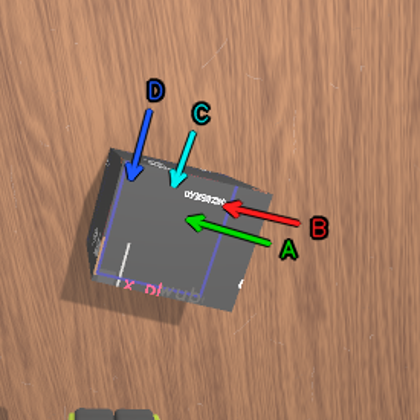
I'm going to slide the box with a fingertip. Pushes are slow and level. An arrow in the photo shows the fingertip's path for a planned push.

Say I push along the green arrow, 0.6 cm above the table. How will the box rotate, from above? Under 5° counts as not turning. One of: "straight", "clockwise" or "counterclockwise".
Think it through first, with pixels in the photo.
The push goes from [268, 243] to [189, 219].
In the photo, it goes mostly left.
The center of mass is at [164, 221]. Projected to the push's height, it's at [155, 210].
The push's line passes through the center of mass.
Pushing left, through the center of mass, slides it with almost no turn.
Answer: straight
